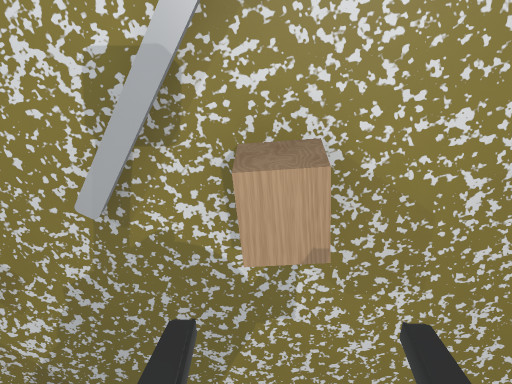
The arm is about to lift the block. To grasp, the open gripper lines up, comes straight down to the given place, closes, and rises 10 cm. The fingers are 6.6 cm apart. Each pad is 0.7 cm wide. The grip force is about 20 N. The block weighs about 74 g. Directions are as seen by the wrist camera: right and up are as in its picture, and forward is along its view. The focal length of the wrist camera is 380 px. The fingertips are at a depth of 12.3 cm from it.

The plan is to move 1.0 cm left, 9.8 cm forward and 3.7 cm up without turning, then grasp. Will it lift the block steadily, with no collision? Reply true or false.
false

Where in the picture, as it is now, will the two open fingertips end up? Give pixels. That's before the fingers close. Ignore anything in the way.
[206, 203] and [319, 204]

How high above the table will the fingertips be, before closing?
2.2 cm
